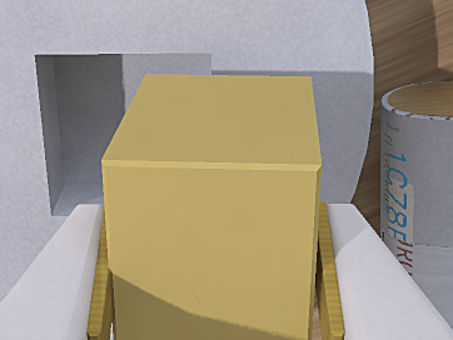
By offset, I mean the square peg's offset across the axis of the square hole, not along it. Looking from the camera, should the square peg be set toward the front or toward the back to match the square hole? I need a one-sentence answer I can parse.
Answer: It should be set toward the back.
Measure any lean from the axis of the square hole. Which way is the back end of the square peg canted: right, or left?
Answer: It's canted left.
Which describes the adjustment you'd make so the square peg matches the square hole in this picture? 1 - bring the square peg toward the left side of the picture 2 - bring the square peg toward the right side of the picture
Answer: 1
